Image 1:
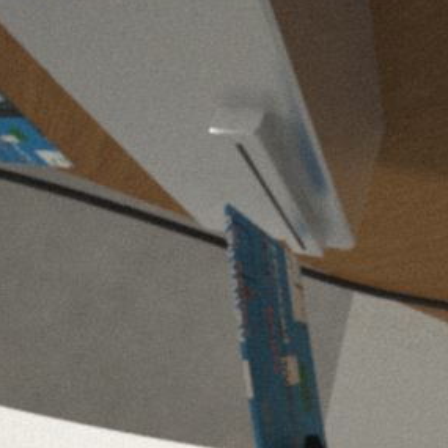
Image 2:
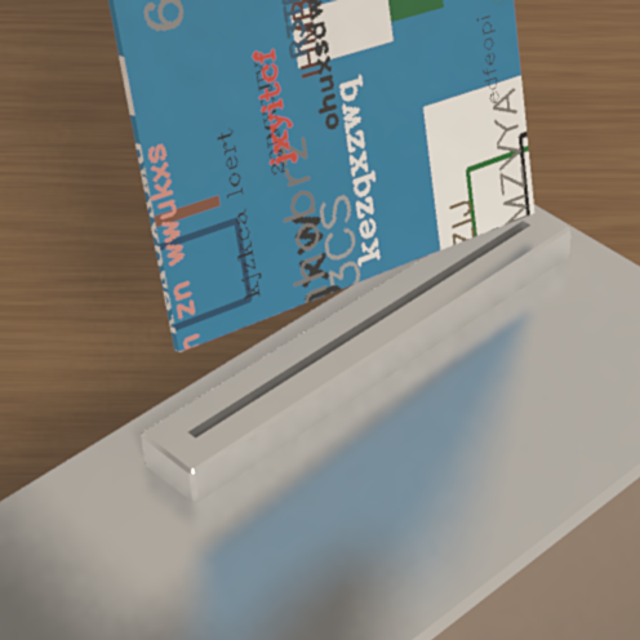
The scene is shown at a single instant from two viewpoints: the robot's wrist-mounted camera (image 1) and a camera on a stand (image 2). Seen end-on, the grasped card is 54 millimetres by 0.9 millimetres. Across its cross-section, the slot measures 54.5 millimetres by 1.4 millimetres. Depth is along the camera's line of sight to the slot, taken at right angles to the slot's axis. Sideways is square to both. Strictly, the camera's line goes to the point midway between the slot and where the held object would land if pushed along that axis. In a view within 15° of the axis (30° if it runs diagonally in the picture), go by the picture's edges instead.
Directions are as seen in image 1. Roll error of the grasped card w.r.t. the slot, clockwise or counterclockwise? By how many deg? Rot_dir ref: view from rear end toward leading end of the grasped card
1 degree clockwise
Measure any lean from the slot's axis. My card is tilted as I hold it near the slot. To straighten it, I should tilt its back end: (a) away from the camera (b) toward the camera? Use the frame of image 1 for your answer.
b
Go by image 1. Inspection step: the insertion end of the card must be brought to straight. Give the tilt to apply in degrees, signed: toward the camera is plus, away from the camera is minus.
-2°
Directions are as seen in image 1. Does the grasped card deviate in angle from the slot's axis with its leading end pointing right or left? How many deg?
22 degrees left
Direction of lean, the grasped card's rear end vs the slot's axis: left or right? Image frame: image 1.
Right
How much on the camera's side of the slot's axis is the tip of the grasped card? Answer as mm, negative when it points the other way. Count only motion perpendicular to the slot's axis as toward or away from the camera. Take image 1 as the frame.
0.1
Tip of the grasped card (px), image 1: (270, 236)
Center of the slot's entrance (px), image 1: (278, 208)
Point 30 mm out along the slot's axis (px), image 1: (242, 343)
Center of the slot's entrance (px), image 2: (370, 321)
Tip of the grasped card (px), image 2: (368, 277)
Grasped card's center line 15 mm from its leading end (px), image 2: (351, 150)
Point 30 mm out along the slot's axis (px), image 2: (364, 106)
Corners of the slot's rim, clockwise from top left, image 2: (194, 427), (517, 223), (525, 228), (202, 434)
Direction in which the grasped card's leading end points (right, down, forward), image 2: [0.10, 0.90, 0.41]
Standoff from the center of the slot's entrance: 6.8 mm
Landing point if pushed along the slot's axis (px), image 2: (369, 322)
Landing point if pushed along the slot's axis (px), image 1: (278, 208)
